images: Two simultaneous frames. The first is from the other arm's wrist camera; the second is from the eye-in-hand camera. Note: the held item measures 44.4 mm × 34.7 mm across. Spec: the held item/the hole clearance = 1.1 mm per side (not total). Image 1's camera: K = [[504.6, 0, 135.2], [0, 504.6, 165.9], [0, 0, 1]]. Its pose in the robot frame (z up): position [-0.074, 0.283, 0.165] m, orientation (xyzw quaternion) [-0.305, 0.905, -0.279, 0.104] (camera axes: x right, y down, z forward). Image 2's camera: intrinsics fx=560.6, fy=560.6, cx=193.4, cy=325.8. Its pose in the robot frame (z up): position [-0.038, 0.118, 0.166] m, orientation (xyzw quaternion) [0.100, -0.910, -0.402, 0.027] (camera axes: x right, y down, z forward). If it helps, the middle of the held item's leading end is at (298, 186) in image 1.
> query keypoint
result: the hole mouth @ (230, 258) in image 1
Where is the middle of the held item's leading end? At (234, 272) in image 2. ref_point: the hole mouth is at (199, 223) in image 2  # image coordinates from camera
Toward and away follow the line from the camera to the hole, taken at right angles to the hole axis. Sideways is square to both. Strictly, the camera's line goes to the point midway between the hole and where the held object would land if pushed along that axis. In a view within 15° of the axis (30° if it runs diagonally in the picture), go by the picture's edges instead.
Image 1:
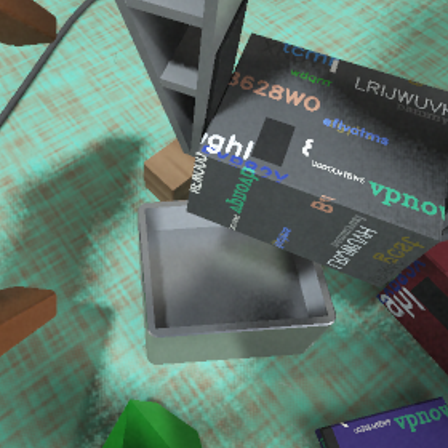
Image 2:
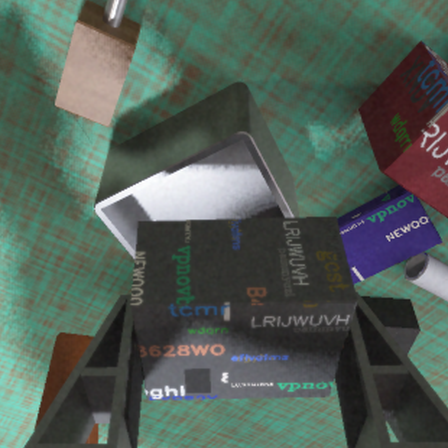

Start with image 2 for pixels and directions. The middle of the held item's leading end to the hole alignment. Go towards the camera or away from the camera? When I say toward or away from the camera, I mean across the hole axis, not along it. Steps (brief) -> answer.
Image 2: leading end at (234, 272), hole at (199, 223)
Image 1: leading end at (298, 186), hole at (230, 258)
Let g be the gap along the axis, d the offset away from image 2's camera, and s the offset to the right in image 2
s ≈ 9.6 mm
In image 2 it looks 11.7 mm out along the axis: 0.6 g + 0.8 d - 0.04 s = 11.7
In image 1 it looks 21.6 mm out along the axis: 0.44 g - 0.9 d - 0.04 s = 21.6
Solving: g = 31.9 mm, d = -8.8 mm
Answer: away

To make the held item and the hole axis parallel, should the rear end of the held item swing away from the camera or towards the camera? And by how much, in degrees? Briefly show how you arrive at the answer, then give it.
If it were straight, the held item would be seen about 42° from end-on
It's seen about 45° from end-on
Its rear end leans 45 - 42 = 3° away from the camera, so its leading end points towards the camera
Answer: towards, 3 deg

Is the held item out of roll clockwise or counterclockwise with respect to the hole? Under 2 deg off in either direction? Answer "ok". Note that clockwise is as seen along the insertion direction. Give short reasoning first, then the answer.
Across its leading end, its midline runs from (147, 274) to (322, 270)
Matched to the hole, that would run from (160, 301) to (318, 239)
So it's rolled about 28° clockwise
Answer: clockwise

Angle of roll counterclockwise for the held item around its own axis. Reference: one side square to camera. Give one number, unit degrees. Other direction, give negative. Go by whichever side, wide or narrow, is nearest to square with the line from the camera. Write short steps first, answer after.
Across its leading end, its midline runs from (147, 274) to (322, 270)
Square to the camera, that would run from (148, 279) to (323, 265)
So it's rolled about 4° clockwise
Answer: -4

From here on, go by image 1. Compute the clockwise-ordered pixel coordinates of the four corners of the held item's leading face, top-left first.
(234, 106), (403, 163), (377, 285), (188, 211)

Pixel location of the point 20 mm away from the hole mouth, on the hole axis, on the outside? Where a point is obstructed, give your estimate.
(240, 225)

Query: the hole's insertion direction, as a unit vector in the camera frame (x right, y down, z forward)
[0.02, 0.57, 0.82]

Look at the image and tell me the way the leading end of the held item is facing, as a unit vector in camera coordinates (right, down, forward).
[0.01, 0.52, 0.86]

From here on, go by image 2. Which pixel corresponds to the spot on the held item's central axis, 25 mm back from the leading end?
(240, 352)

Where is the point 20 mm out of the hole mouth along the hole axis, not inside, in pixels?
(197, 267)

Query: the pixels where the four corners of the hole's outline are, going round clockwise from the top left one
(100, 209), (242, 139), (295, 237), (165, 289)

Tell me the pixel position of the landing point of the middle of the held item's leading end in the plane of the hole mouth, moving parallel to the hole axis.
(232, 198)

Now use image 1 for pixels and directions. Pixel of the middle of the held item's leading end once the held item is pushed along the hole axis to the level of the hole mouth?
(271, 244)

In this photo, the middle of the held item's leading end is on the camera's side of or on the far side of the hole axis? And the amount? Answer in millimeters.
far side, 9.3 mm

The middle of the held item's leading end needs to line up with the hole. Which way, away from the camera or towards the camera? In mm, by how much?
towards, 9.3 mm
